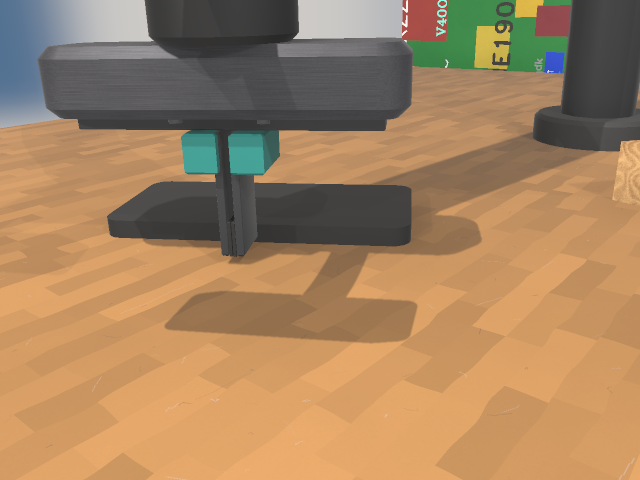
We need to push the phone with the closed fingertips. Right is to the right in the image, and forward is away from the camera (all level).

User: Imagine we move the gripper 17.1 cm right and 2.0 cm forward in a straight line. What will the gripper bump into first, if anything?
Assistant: The phone
